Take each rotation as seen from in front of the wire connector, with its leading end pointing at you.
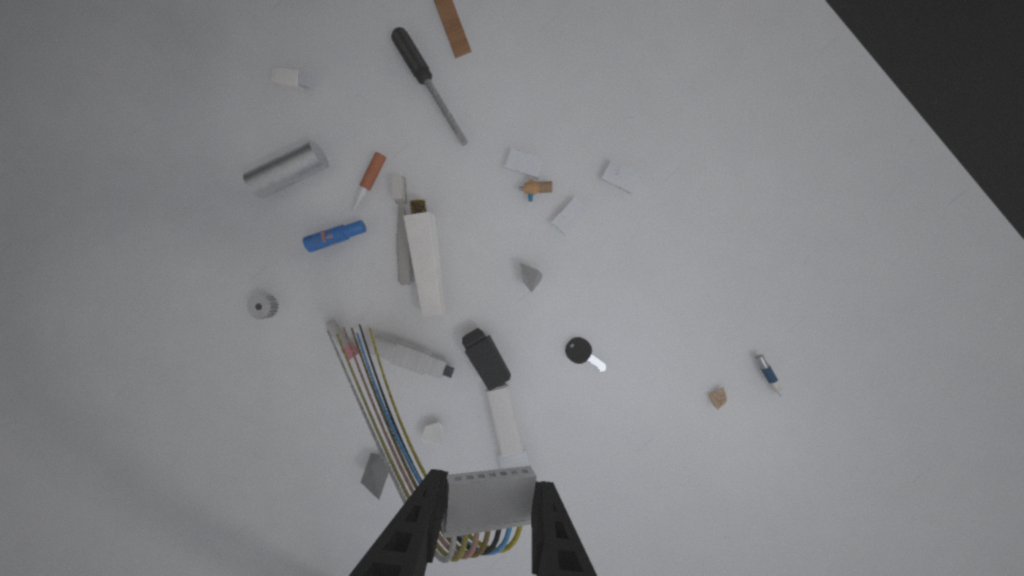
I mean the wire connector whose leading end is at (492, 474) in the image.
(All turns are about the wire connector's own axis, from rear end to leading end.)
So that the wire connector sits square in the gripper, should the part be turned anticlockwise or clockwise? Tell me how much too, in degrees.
18.1° clockwise
